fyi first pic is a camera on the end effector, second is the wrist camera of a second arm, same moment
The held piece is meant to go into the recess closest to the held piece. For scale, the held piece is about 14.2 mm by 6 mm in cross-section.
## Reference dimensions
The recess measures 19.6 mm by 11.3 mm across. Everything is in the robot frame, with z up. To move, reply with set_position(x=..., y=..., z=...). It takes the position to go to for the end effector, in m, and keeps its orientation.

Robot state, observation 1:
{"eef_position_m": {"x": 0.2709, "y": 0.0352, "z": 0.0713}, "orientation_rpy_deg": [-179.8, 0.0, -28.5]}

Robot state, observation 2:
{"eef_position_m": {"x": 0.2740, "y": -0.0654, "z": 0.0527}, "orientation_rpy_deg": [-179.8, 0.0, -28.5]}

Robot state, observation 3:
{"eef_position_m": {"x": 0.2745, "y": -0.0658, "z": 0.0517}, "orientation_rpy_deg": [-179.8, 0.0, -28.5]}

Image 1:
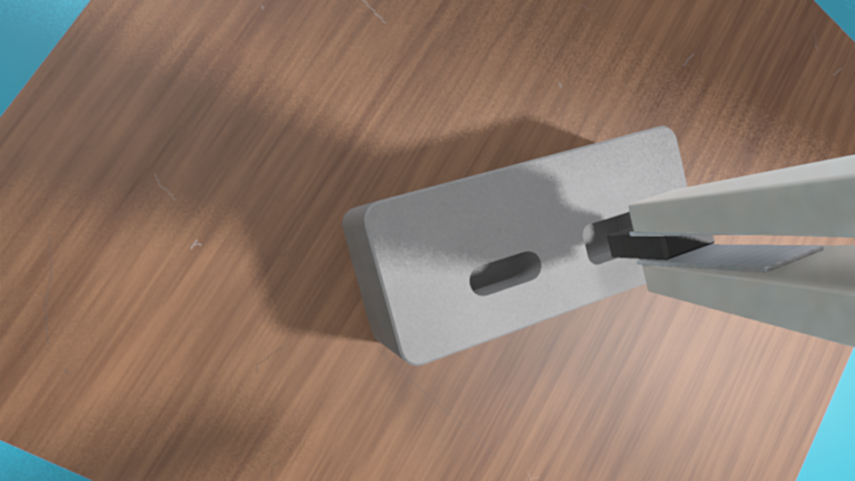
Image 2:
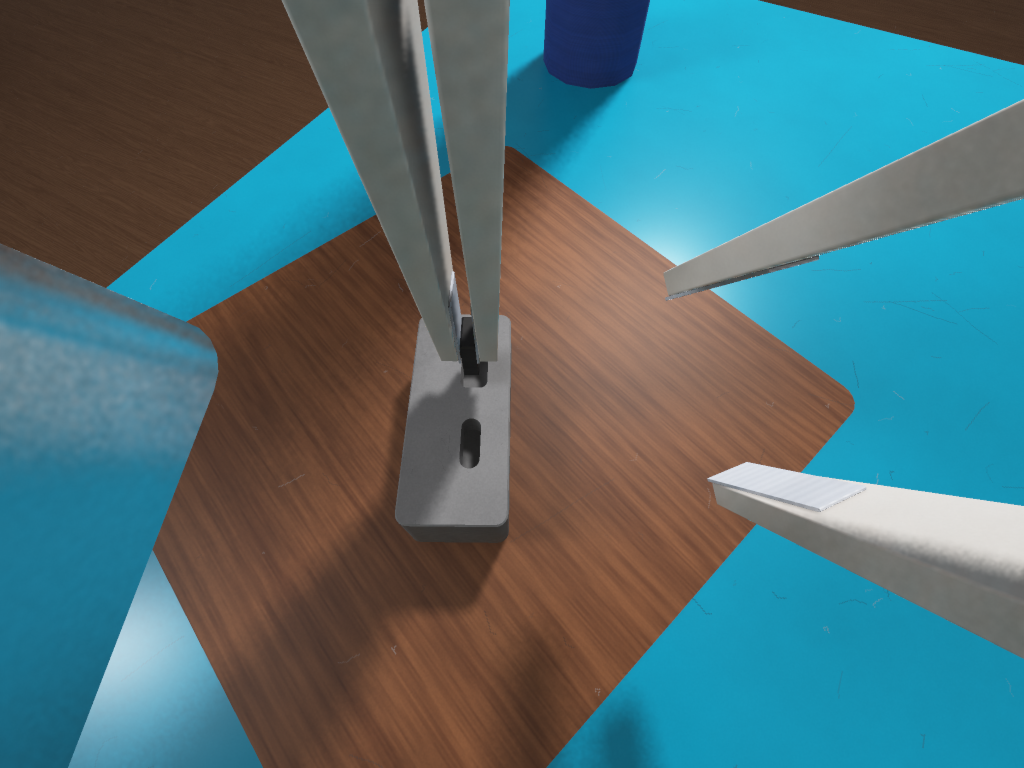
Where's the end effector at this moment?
{"x": 0.2745, "y": -0.0658, "z": 0.0517}
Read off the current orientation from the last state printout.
[-179.8, 0.0, -28.5]
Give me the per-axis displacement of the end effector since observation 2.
{"x": 0.0005, "y": -0.0004, "z": -0.0010}
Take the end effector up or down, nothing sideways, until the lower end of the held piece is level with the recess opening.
set_position(x=0.2745, y=-0.0658, z=0.0429)
